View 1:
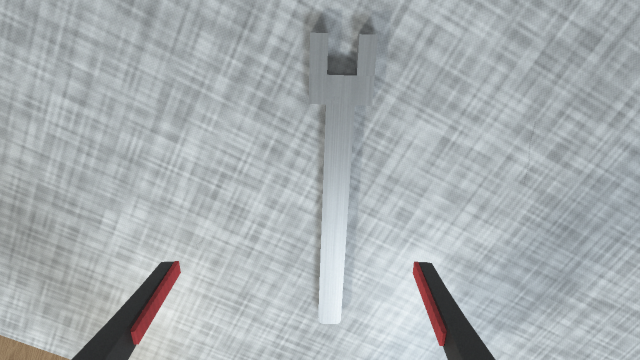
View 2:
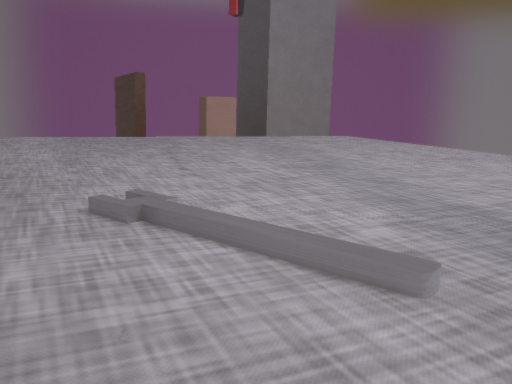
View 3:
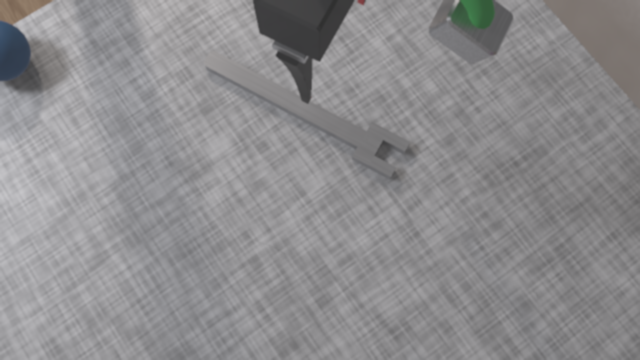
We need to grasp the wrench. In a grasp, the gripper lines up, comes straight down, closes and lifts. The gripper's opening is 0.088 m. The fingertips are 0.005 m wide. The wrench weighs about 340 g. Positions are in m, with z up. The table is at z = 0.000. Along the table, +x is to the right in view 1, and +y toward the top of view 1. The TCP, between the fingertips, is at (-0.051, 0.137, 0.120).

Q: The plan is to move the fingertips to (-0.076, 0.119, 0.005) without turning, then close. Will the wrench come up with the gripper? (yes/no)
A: no
